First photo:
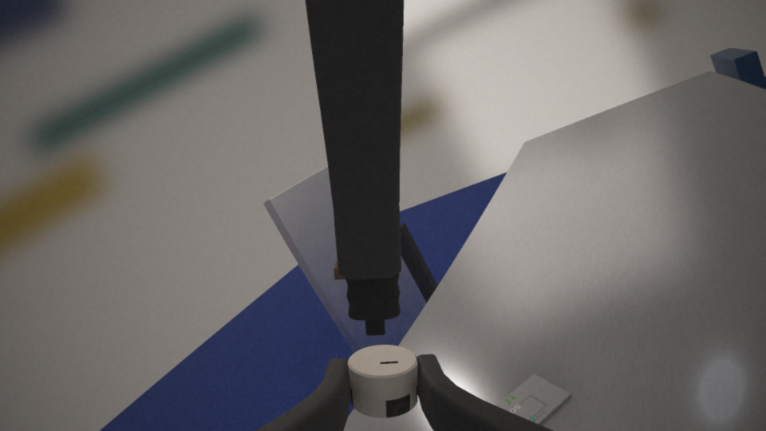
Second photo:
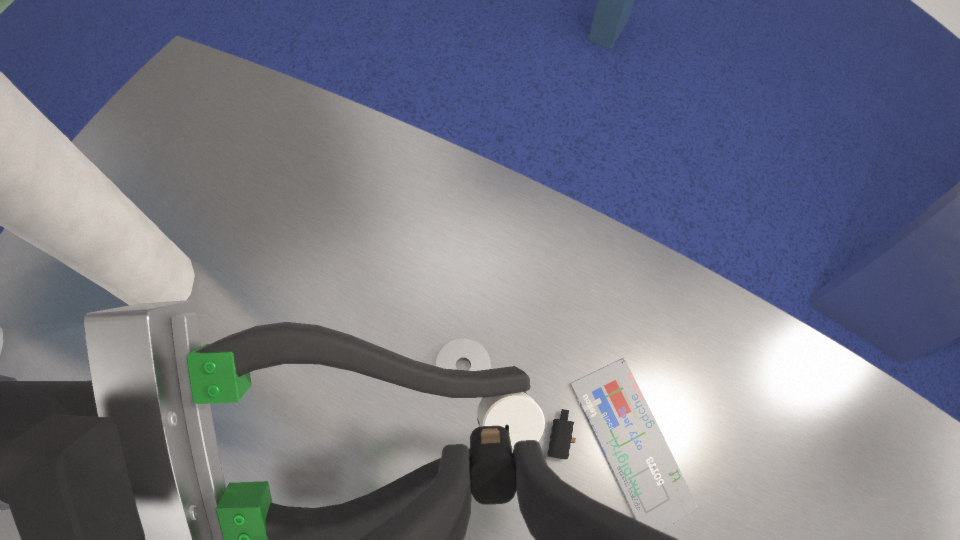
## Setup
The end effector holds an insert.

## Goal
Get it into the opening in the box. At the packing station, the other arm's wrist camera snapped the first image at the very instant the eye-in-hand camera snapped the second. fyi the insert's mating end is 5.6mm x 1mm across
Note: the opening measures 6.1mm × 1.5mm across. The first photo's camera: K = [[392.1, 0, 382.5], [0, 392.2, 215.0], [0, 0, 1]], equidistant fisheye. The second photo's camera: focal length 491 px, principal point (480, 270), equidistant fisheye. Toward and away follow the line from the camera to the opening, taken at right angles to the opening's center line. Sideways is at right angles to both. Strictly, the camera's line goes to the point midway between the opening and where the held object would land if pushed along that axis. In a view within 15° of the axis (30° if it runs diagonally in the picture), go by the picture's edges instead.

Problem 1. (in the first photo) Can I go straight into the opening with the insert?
Not yet. Tilt the insert's rear end 7° to the far side, pivoting on its tip. Shift the insert 3.8 mm right and 8.6 mm to the far side. Then guide it straight in.
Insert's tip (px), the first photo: (375, 334)
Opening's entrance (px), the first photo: (389, 362)
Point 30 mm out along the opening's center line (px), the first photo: (386, 275)
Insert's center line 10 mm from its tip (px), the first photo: (373, 304)
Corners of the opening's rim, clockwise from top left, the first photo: (379, 362), (398, 361), (398, 363), (380, 364)
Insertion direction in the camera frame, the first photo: [0.04, 0.99, 0.13]
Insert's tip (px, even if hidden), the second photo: (489, 438)
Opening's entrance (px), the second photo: (507, 432)
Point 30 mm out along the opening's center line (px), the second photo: (525, 463)
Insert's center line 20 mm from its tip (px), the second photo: (491, 461)
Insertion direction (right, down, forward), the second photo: [-0.14, -0.01, 0.99]
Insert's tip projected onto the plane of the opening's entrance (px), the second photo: (483, 424)
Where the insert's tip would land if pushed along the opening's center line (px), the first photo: (377, 376)
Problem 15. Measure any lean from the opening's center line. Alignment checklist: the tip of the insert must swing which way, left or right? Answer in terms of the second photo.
left
